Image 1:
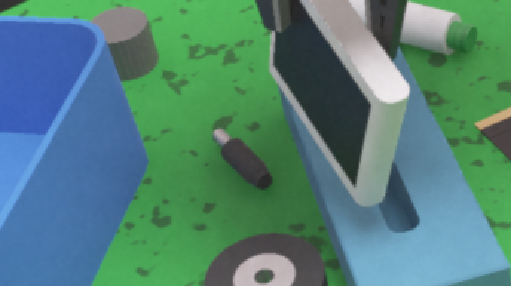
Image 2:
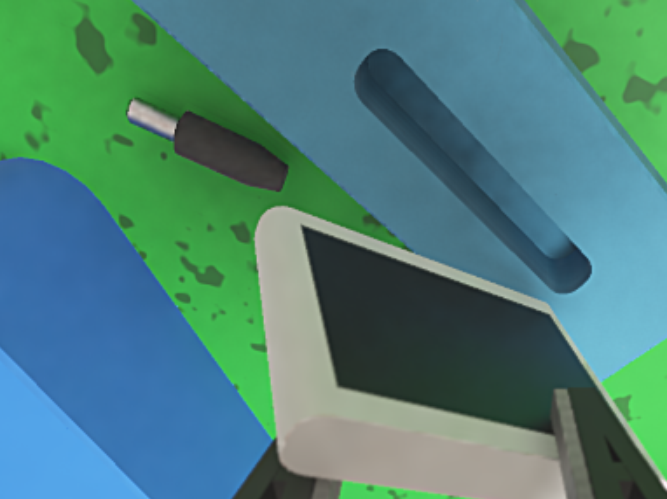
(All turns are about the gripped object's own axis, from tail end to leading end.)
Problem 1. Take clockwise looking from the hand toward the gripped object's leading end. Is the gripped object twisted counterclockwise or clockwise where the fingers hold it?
Clockwise
